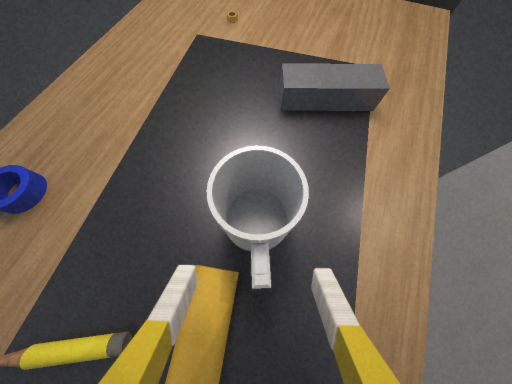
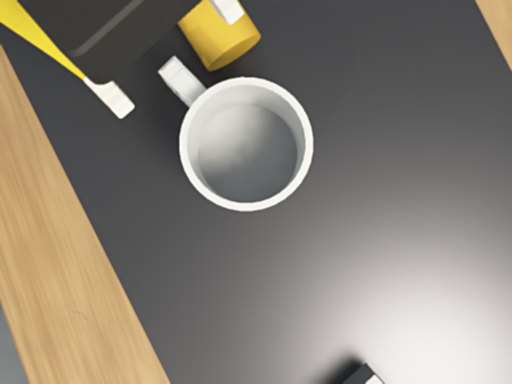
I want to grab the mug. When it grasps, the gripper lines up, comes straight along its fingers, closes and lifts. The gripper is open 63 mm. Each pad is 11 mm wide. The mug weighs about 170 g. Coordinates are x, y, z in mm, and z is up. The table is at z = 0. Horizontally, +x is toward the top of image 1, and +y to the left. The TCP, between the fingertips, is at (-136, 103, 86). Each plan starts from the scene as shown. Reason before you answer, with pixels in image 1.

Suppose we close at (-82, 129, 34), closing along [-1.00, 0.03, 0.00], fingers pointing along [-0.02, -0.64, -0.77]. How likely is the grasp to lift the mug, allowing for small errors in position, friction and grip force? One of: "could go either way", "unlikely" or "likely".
Open fingertips: (221, 246) and (228, 177)
Their height above the table: 34 mm
Way in: clear.
The fingers overlap it by 15 mm from their tips.
They meet a corner or a slope.
That's too steep for friction to hold.
Answer: unlikely

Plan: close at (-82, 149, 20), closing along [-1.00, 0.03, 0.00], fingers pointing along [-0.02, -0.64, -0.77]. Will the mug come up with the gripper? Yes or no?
Open fingertips: (202, 247) and (210, 183)
Their height above the table: 20 mm
Way in: clear.
Between the pads: nothing. They close 12 mm to the side of it.
Answer: No

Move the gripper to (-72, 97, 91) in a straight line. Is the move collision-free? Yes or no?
Path of the gripper's tip: (254, 277) to (264, 169)
Height above the table: 86 mm to 91 mm
Nothing is in the way.
Answer: Yes

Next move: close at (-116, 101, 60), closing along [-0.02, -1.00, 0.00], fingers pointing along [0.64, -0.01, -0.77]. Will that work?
Open fingertips: (212, 243) and (301, 245)
Their height above the table: 60 mm
Way in: clear.
The fingers overlap it by 15 mm from their tips.
Width at the pads: 19 mm
Once gripped, the pads press on it head-on.
Weight: about 170 g
Center of mass: (257, 215)
The pads can hold that.
Answer: Yes.

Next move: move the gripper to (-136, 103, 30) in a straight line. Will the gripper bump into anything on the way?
Path of the gripper's tip: (254, 277) to (254, 275)
Height above the table: 86 mm to 30 mm
After 44 mm, a finger hits the rod at (210, 281).
Answer: Yes.

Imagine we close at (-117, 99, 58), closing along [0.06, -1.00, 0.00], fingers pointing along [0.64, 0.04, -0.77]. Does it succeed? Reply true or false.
Open fingertips: (216, 249) and (304, 244)
Their height above the table: 58 mm
Way in: clear.
The fingers overlap it by 17 mm from their tips.
Width at the pads: 24 mm
Once gripped, the pads press on it head-on.
Weight: about 170 g
Center of mass: (257, 215)
The pads can hold that.
Answer: true

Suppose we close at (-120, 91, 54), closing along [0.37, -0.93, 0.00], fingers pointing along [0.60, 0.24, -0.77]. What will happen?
Open fingertips: (230, 269) and (310, 236)
Their height above the table: 54 mm
Way in: clear.
The fingers overlap it by 21 mm from their tips.
Width at the pads: 15 mm
Once gripped, the pads press on it head-on.
Weight: about 170 g
Center of mass: (257, 215)
The pads can hold that.
Answer: It's held firmly, and lifts cleanly.

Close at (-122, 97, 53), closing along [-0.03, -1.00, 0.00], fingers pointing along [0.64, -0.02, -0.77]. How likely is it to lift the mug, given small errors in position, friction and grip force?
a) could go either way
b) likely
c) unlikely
Open fingertips: (219, 253) and (305, 255)
Their height above the table: 53 mm
Way in: clear.
The fingers overlap it by 24 mm from their tips.
Width at the pads: 13 mm
Once gripped, the pads press on it head-on.
Weight: about 170 g
Center of mass: (257, 215)
The pads can hold that.
Answer: b
